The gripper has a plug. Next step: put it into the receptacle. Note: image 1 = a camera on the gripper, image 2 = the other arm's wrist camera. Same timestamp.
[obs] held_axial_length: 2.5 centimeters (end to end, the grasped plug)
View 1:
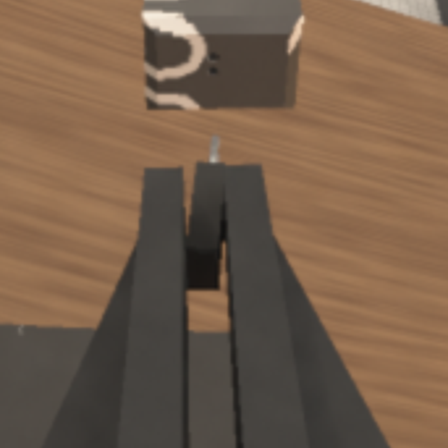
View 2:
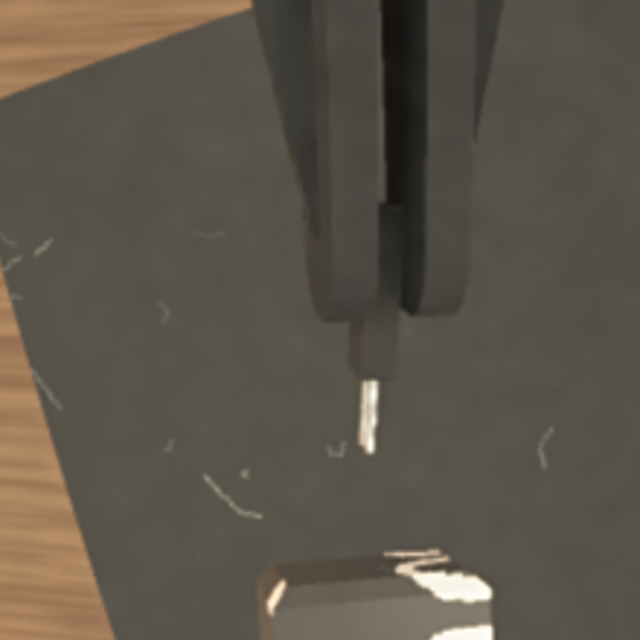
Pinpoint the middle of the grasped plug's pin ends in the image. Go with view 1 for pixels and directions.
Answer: x=215, y=147
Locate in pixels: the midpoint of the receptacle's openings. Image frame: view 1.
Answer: x=213, y=64
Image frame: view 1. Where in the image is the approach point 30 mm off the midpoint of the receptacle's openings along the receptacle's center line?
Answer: x=219, y=239
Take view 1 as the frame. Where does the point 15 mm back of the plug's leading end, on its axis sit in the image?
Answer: x=207, y=218
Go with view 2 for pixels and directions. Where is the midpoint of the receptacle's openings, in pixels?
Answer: x=380, y=568
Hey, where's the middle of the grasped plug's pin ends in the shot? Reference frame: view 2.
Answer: x=366, y=447
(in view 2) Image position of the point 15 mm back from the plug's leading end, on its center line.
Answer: x=375, y=301
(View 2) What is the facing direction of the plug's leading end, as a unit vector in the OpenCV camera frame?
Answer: [-0.05, 0.96, 0.26]
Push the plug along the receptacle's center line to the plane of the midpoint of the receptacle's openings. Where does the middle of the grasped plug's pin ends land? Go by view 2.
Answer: x=373, y=562
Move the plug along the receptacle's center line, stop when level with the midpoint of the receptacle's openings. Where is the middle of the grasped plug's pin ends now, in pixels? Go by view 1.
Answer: x=212, y=84
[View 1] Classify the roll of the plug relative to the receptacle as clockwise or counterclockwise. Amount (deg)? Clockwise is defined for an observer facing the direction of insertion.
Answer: Hard to tell from this view: probably between 7 degrees clockwise and 24 degrees counterclockwise. I'd look again from closer, or from another side.
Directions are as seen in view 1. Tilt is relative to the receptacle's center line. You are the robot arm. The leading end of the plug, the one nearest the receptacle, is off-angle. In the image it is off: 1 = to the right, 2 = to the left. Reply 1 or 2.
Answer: 1
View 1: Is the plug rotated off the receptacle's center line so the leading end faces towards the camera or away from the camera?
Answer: Away
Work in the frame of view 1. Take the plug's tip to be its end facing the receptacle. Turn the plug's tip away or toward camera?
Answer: toward
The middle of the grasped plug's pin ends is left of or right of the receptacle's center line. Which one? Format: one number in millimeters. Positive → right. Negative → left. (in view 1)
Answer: -0.1
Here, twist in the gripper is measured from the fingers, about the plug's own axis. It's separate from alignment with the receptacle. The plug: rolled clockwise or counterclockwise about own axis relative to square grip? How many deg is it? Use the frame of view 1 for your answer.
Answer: Hard to tell from this view: probably between 16 degrees clockwise and 15 degrees counterclockwise. A closer look or another angle would help.
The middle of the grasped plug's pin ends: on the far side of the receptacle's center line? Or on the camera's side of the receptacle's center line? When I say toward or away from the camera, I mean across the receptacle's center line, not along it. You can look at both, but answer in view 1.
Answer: Far side
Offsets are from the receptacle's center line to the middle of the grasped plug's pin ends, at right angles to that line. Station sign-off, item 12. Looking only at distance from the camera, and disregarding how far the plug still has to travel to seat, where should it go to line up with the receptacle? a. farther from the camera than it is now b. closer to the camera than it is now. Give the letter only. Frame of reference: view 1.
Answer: b
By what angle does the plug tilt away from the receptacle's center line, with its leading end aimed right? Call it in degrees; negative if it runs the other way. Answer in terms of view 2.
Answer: -7
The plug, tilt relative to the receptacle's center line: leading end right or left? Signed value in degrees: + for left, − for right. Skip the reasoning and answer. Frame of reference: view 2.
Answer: 7
